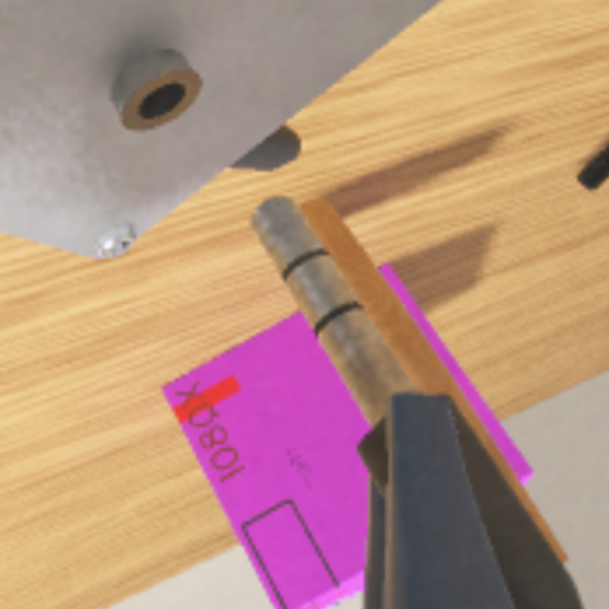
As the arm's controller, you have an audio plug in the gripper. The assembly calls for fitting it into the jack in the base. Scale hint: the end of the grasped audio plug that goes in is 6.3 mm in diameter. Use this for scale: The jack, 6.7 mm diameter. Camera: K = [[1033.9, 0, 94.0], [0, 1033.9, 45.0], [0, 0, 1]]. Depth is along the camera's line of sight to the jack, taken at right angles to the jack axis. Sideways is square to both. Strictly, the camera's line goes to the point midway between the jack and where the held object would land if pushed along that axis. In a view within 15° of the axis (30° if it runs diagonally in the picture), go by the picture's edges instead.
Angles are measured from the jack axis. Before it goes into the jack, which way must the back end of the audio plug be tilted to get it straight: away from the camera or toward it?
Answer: The back end must be tilted 6° away from the camera.
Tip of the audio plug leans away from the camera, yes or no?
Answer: Yes
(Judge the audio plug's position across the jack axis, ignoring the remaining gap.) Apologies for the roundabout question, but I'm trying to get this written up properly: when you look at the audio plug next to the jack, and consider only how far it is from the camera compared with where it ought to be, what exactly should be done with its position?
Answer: Move it closer to the camera
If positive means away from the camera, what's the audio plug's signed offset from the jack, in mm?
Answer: +12 mm
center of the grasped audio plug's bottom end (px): [268, 207]
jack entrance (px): [161, 101]
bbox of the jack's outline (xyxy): [137, 82, 185, 118]
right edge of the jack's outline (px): [184, 86]
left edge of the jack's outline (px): [138, 115]
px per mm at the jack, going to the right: 8.1
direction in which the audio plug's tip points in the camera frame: [-0.37, -0.67, 0.64]
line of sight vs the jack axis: 61 degrees
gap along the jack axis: 14 mm
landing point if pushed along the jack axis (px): [213, 122]
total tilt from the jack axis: 6 degrees
